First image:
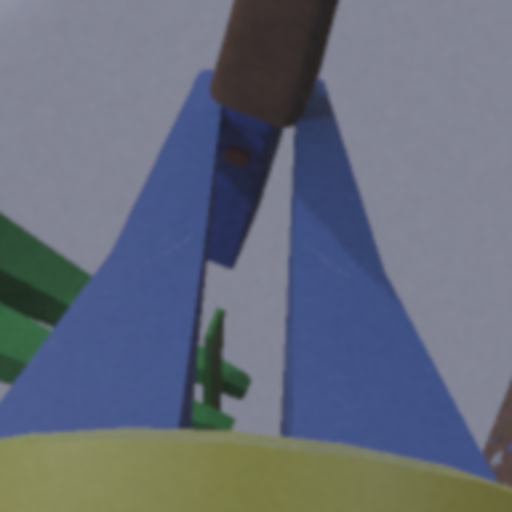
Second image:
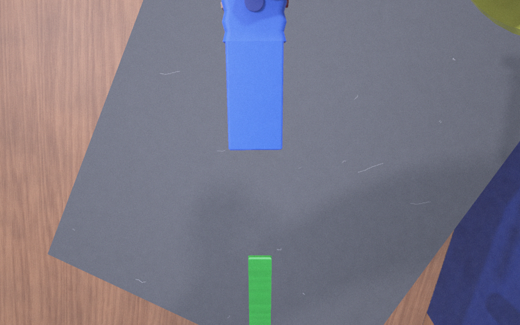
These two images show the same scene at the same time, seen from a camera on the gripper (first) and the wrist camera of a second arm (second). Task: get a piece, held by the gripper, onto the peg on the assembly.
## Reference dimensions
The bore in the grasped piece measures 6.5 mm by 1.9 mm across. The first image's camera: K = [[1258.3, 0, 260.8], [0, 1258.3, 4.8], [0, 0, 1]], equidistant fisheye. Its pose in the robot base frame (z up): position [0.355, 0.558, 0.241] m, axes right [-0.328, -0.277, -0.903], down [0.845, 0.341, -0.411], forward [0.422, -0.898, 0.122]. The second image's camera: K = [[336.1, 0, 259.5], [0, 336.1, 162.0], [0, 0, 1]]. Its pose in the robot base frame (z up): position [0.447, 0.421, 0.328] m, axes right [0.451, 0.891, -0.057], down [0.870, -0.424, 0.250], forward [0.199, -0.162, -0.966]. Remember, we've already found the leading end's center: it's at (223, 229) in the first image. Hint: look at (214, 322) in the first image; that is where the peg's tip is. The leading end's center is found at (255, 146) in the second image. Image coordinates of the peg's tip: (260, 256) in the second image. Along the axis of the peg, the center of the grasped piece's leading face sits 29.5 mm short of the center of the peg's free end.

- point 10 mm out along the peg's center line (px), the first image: (215, 295)
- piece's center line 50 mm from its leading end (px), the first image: (281, 20)
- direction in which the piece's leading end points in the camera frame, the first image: [-0.15, 0.61, 0.78]
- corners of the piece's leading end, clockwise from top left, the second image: (230, 143), (280, 143), (282, 150), (228, 150)
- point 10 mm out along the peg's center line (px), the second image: (260, 222)
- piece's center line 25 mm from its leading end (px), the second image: (254, 27)
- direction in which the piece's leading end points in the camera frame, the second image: [0.01, 0.96, 0.27]
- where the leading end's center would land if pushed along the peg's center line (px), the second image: (256, 254)
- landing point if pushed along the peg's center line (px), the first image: (220, 318)
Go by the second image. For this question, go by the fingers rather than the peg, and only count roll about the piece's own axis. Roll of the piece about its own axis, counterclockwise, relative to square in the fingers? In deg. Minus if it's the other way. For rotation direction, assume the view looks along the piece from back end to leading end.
-16
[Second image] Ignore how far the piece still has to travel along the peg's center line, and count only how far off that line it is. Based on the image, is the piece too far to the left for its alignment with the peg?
Yes
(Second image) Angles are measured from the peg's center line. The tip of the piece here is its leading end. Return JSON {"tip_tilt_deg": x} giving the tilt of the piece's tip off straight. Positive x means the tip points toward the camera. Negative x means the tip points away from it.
{"tip_tilt_deg": 7}
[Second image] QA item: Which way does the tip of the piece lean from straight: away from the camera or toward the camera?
The tip leans 7° toward the camera.
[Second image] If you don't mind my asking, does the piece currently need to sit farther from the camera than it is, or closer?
closer
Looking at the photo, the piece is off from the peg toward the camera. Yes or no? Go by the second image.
No
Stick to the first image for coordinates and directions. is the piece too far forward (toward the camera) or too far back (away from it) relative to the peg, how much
too far back, 0.7 mm
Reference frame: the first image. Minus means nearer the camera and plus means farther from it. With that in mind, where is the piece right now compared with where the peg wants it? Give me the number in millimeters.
+0.7 mm
